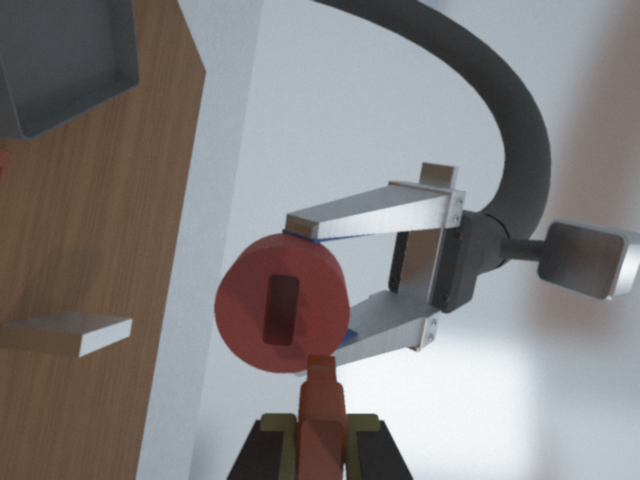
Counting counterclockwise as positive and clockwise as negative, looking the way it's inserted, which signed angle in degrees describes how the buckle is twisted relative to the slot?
4.1°
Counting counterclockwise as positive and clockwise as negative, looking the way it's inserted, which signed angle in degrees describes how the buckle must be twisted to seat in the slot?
-4.1°
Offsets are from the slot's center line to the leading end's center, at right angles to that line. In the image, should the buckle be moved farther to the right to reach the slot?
No
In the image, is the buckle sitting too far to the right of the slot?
Yes
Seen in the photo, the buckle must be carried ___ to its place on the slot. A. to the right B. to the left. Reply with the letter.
B
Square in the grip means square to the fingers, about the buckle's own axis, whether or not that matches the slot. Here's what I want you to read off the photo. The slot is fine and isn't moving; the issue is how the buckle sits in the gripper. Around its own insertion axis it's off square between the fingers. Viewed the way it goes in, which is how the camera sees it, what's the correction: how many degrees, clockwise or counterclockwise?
3.5 degrees counterclockwise
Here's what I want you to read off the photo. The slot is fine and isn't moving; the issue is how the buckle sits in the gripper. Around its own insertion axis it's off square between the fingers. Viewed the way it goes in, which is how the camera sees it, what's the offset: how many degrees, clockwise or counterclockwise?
3.5 degrees clockwise
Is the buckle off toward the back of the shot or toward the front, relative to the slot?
Toward the back
